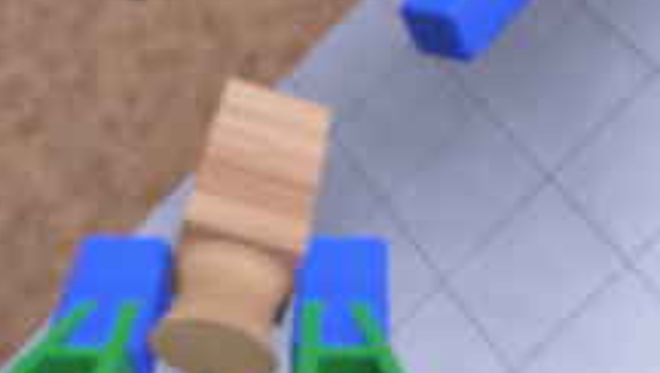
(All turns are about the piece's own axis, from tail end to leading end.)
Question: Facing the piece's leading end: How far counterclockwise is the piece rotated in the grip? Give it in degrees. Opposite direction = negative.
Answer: 17
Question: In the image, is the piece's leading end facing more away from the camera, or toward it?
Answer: Away
